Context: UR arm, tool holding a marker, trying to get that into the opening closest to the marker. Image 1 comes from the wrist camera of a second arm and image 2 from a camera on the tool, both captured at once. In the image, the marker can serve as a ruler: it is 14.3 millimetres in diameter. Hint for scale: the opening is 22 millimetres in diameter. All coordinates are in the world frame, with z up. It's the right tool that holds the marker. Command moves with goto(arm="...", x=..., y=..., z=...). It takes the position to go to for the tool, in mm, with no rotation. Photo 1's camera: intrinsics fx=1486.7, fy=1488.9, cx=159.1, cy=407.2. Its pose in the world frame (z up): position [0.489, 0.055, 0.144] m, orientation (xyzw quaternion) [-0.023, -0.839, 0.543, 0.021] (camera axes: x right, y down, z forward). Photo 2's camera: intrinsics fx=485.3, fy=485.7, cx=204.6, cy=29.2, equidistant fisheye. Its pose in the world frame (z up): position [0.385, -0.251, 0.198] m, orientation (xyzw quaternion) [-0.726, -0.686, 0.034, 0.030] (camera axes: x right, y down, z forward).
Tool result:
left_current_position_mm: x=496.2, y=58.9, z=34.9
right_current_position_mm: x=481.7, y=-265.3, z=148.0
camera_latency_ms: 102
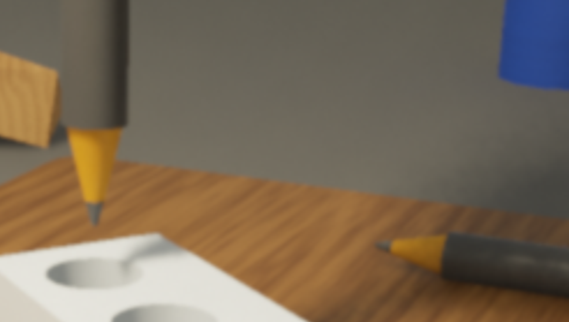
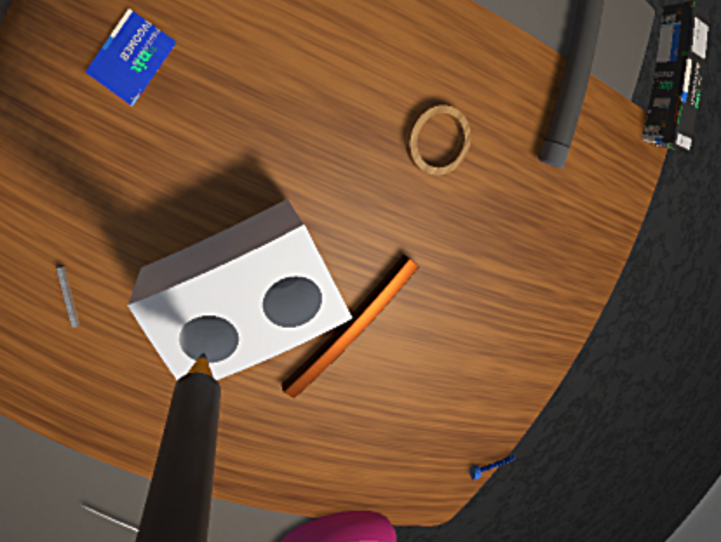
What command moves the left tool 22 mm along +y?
goto(arm="left", x=496.2, y=80.9, z=34.9)
